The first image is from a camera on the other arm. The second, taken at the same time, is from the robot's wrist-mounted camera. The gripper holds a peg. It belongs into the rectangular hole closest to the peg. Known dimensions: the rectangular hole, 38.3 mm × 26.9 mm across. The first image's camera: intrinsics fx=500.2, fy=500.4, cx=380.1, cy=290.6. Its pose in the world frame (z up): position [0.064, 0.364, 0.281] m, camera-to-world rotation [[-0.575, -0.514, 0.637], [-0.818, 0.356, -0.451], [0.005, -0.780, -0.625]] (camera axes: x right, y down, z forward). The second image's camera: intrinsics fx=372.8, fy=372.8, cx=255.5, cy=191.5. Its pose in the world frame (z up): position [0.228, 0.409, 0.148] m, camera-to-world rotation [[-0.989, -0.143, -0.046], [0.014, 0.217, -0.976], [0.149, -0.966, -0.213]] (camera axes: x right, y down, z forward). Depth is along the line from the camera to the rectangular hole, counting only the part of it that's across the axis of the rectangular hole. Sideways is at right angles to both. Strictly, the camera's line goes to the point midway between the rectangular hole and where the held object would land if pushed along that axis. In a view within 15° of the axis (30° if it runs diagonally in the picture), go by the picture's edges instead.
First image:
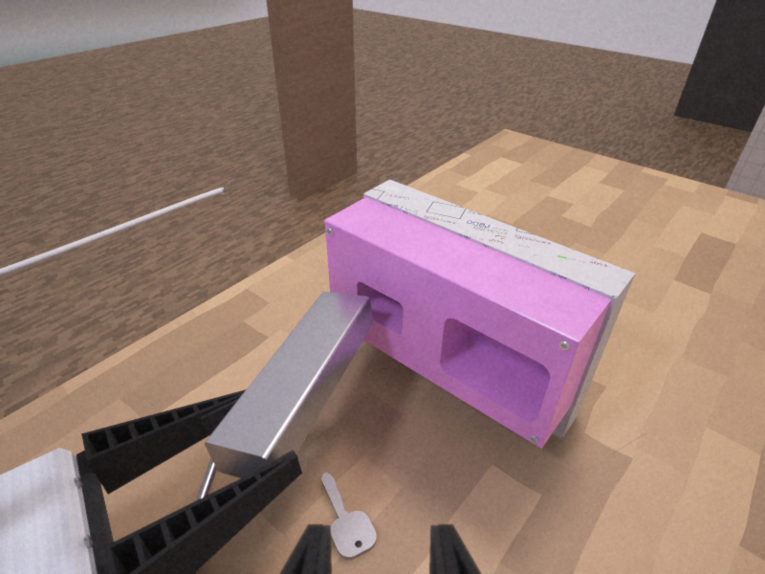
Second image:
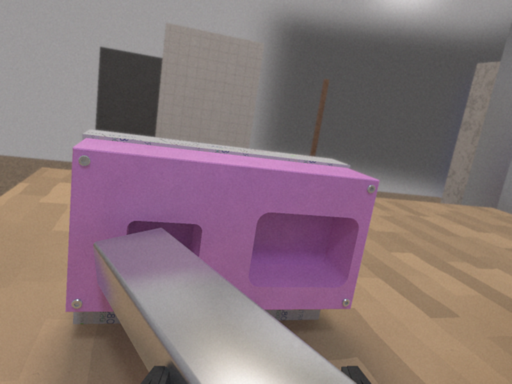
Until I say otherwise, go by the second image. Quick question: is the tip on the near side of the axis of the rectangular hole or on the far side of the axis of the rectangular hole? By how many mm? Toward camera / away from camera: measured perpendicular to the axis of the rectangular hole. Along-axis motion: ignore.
1.3 mm to the near side

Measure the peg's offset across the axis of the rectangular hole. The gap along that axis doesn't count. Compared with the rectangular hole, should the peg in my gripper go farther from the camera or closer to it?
It should go farther from the camera.
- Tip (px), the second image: [132, 255]
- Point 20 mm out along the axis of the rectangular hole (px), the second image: [165, 262]

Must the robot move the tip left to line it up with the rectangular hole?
No

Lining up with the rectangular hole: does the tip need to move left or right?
Right
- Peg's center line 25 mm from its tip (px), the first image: [331, 332]

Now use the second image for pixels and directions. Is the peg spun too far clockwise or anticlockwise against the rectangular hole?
anticlockwise
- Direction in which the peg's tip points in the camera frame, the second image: [-0.58, -0.23, 0.79]
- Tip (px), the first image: [347, 308]
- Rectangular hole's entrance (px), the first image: [379, 308]
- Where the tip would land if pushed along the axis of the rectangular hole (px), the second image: [133, 245]
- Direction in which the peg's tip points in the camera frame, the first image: [0.35, -0.56, 0.75]
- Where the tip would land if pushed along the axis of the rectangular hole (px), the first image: [361, 298]

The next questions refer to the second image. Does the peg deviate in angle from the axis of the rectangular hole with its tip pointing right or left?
Left

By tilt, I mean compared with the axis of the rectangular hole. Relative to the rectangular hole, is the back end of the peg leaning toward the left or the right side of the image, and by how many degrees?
Toward the right side, 20 degrees
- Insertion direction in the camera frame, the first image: [0.65, -0.48, 0.60]
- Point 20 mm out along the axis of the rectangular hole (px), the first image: [358, 324]
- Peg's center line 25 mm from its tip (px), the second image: [150, 276]
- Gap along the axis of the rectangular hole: 13.2 mm
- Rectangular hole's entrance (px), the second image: [163, 246]
